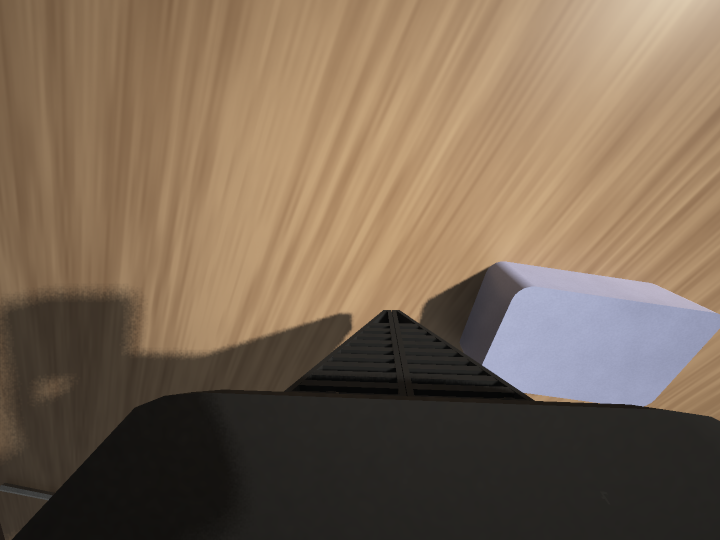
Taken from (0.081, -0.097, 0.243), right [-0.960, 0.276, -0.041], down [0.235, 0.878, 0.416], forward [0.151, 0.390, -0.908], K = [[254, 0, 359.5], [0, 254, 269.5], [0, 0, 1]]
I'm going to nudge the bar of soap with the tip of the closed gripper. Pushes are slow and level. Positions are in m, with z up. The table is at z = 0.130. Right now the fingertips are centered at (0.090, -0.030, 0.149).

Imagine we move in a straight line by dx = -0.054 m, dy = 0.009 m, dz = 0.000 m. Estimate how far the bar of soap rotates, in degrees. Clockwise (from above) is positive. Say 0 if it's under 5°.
7

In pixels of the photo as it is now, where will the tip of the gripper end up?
(519, 310)

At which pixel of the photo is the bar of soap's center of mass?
(569, 335)

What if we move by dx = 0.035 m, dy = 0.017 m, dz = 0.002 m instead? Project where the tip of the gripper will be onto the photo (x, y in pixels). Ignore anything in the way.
(328, 366)
